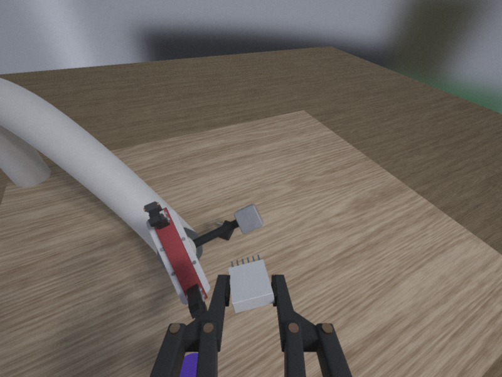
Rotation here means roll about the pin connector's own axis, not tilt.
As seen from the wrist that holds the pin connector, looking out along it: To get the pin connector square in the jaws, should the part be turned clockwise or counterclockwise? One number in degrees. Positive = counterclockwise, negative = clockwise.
-10
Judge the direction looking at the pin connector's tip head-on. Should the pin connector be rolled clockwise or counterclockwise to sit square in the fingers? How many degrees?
Counterclockwise, 10 degrees
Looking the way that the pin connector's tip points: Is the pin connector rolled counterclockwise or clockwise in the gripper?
Counterclockwise
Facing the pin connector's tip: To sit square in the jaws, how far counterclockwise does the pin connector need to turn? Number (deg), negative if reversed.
10
